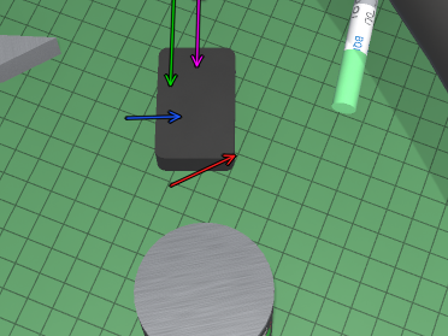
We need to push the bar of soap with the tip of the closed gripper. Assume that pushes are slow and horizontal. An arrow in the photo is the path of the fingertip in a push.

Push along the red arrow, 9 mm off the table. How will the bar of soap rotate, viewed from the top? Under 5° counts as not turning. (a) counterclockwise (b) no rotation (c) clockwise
a
